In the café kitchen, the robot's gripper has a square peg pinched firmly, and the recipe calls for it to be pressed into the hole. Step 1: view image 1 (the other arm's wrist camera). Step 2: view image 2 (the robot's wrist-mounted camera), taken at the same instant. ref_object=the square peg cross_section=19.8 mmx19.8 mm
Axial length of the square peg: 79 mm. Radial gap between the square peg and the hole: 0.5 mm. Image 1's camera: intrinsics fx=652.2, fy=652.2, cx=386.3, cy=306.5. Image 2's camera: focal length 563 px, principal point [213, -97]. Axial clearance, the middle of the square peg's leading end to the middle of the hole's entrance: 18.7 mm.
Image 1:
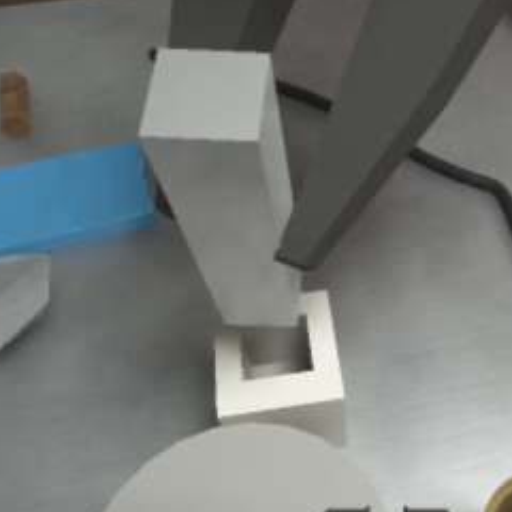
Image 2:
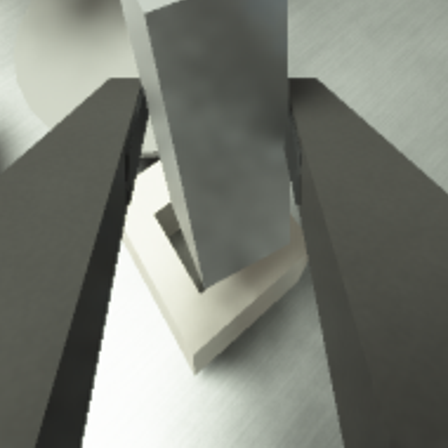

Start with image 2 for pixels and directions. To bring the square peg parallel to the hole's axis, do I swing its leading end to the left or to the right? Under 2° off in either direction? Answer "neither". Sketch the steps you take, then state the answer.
Leading end at [228, 221]
50 mm back along its center line: [207, 74]
If it were straight, that would be at [238, 118]
The difference has a component of 34.0 px to the left
At about 6.12 px/mm, that's 34.0 / 6.12 = 5.6 mm
Its top leans asin(5.6 / 50) = 6° that way, so its leading end points to the right
So: Left

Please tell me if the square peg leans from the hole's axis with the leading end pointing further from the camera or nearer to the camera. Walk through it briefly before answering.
Leading end at [228, 221]
50 mm back along its center line: [207, 74]
If it were straight, that would be at [238, 118]
The difference has a component of 43.7 px further from the camera
At about 5.76 px/mm, that's 43.7 / 5.76 = 7.6 mm
Its top leans asin(7.6 / 50) = 9° that way, so its leading end points nearer to the camera
So: Nearer

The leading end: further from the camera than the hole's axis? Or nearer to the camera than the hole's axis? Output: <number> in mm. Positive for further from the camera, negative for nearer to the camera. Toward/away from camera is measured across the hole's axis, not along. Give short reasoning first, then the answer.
Image 2: leading end at [228, 221], hole at [210, 224]
Image 1: leading end at [265, 293], hole at [275, 346]
Let g be the gap along the axis, d the offset away from image 2's camera, and s the offset to the right in image 2
s ≈ 4.0 mm
In image 2 it looks 0.8 mm out along the axis: 0.28 g + 0.96 d - 0.04 s = 0.8
In image 1 it looks 15.2 mm out along the axis: 0.55 g - 0.58 d + 0.6 s = 15.2
Solving: g = 18.6 mm, d = -4.4 mm
So: -4.4

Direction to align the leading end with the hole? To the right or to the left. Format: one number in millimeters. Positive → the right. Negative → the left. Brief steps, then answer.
Leading end at [228, 221], hole at [210, 224]
Gap along the axis ≈ 18.7 mm
Pushed straight in, it lands at [225, 246]
Its miss has a component of 16.3 px to the right
Scale that way ≈ 4.08 px/mm
Offset = 16.3 / 4.08 = 4.0 mm
So: -4.0

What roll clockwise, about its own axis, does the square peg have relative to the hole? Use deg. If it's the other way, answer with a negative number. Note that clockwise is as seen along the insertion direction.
11

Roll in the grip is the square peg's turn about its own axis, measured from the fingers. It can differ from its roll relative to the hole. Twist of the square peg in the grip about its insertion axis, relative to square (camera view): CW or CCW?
CCW

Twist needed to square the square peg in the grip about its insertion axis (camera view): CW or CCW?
CW
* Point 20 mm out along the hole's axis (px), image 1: [266, 307]
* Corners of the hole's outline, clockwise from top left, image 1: [238, 322], [306, 313], [314, 370], [242, 381]
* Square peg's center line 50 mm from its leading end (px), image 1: [234, 189]
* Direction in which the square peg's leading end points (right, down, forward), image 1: [-0.04, 0.42, 0.91]
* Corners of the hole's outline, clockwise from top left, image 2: [153, 214], [219, 164], [269, 235], [200, 294]
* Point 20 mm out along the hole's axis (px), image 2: [211, 196]
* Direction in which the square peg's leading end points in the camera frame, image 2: [0.09, 0.82, 0.57]
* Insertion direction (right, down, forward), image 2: [-0.01, 0.72, 0.70]
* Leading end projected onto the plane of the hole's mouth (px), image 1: [273, 330]
